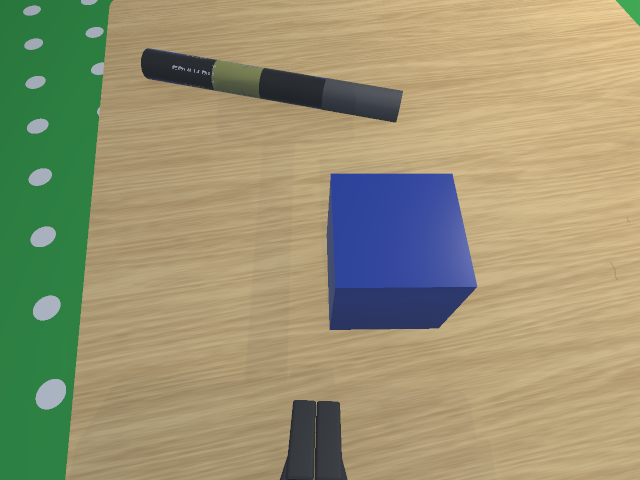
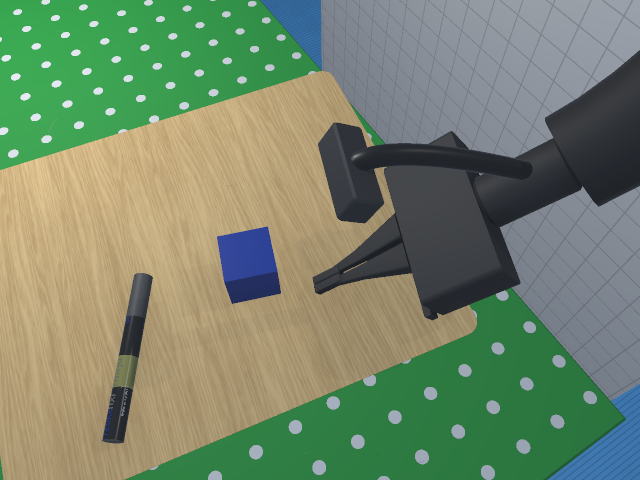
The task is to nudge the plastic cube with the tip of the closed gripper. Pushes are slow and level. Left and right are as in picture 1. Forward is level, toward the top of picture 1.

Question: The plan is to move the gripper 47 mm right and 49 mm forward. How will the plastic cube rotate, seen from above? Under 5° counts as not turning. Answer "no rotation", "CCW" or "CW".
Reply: CCW

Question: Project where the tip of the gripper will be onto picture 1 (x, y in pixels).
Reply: (435, 275)
